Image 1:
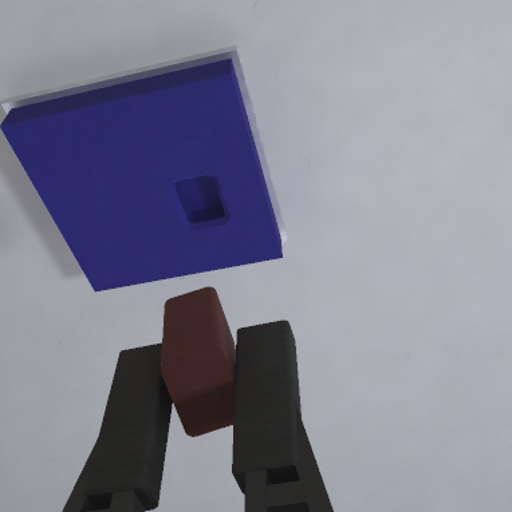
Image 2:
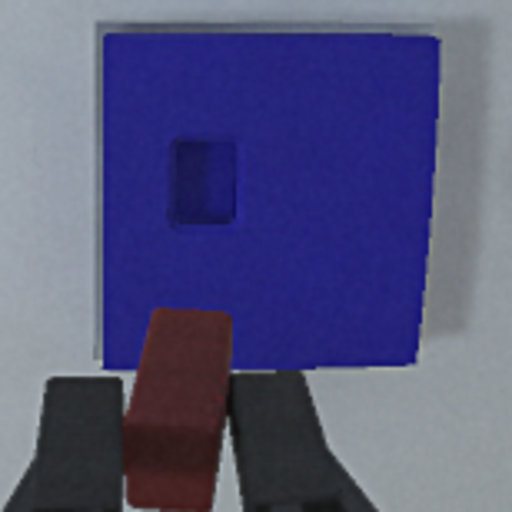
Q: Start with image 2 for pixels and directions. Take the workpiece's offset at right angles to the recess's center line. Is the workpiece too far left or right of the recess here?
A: left

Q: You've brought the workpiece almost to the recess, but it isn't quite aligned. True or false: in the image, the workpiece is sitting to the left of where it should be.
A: True

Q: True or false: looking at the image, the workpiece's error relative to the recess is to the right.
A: False

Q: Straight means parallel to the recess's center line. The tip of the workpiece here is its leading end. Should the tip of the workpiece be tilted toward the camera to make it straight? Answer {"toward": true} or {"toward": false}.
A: {"toward": false}

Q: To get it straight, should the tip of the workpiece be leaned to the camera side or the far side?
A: Lean it 15° to the far side.

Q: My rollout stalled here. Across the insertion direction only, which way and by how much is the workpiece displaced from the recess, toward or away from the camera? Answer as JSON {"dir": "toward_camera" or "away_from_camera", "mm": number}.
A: {"dir": "away_from_camera", "mm": 8.8}

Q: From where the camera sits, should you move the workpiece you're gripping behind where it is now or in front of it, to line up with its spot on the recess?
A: In front

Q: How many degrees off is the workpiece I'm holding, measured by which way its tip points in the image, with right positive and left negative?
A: 14°

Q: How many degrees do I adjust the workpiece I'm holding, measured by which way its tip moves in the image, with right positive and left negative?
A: -14°

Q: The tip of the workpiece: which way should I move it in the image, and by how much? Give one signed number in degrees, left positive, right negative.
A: 14°
